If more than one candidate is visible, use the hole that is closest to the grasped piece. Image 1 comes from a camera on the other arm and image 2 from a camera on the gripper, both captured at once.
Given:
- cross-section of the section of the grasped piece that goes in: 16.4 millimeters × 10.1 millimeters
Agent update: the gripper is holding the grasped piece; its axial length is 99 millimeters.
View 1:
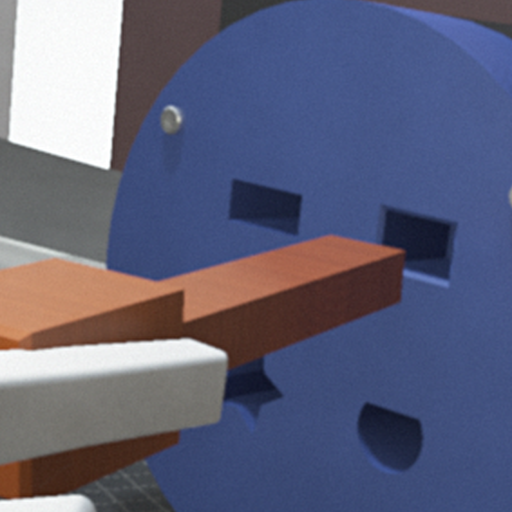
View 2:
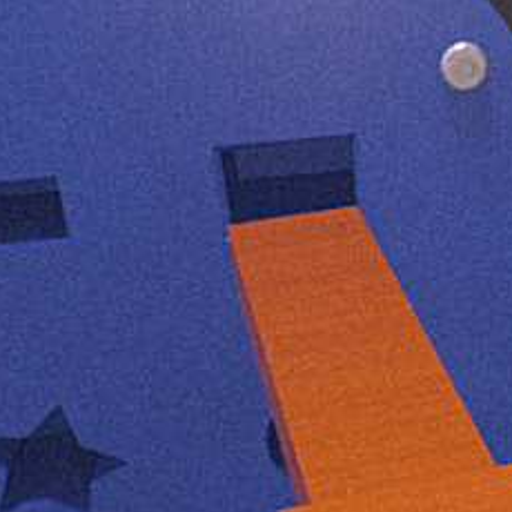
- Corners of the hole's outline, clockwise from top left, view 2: [219, 152], [351, 140], [359, 220], [231, 233]
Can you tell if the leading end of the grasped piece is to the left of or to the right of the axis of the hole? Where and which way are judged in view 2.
Right
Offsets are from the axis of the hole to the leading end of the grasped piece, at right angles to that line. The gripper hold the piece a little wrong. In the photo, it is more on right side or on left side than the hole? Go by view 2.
Right side
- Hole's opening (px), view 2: [290, 187]
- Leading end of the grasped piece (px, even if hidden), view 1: [366, 268]
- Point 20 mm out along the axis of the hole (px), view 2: [290, 237]
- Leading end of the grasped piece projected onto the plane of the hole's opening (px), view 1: [413, 263]
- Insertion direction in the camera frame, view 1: [0.53, -0.10, 0.84]
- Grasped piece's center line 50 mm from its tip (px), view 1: [202, 322]
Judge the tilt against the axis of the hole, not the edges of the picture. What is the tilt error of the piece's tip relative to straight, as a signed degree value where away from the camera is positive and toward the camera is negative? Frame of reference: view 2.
-3.6°
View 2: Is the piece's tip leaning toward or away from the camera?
It's leaning toward the camera.
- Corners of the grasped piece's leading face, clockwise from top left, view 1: [333, 237], [404, 252], [400, 299], [330, 283]
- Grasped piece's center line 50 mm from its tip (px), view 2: [382, 464]
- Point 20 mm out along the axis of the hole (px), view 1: [349, 249]
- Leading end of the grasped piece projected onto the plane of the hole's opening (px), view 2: [296, 213]
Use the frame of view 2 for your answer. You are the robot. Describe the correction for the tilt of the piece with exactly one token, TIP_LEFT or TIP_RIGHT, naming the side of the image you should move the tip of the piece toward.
TIP_RIGHT
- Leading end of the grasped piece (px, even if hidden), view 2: [296, 250]
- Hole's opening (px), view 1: [414, 245]
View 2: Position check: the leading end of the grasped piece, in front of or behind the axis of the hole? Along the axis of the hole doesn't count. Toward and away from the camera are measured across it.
Behind
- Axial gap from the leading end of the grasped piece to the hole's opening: 14.7 mm
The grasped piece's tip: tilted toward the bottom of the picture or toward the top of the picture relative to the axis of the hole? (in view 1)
Up
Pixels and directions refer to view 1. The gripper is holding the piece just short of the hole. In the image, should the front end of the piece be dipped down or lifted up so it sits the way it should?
down
